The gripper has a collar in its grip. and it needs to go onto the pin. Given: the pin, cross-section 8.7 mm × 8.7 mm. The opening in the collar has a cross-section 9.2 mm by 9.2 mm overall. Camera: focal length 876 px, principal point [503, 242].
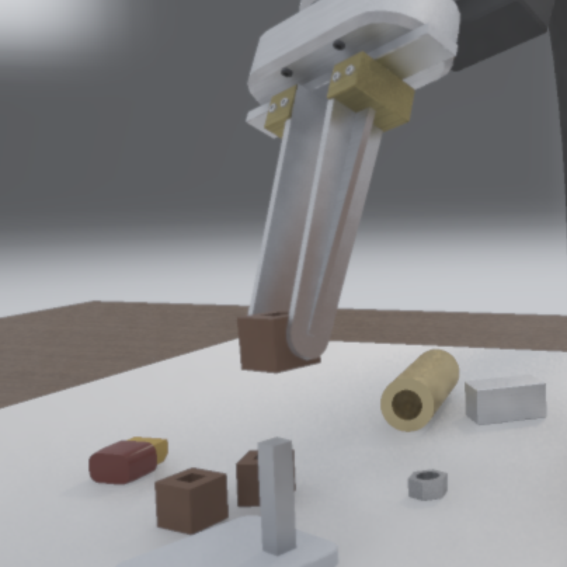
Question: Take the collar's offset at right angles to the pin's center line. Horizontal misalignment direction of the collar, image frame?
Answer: right
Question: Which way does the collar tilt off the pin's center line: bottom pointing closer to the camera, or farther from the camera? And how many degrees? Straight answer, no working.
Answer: Closer, 2 deg
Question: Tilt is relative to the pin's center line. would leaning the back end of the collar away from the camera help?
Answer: no
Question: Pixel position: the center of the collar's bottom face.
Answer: [281, 366]
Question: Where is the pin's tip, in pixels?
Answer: [274, 441]
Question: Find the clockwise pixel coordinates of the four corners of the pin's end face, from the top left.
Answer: [257, 442], [277, 436], [292, 440], [272, 446]
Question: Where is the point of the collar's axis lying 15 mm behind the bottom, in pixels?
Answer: [278, 325]
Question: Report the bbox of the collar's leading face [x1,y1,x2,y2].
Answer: [239, 359, 322, 374]
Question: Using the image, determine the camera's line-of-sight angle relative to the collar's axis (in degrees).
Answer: 81 deg
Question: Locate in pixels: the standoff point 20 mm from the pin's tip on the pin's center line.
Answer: [272, 387]
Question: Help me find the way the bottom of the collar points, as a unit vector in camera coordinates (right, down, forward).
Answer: [0.06, 1.00, 0.04]
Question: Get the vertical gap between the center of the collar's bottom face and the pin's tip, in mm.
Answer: 27 mm
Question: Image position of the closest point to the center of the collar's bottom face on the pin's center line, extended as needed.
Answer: [271, 367]
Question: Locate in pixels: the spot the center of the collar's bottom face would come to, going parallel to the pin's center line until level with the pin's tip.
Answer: [284, 440]
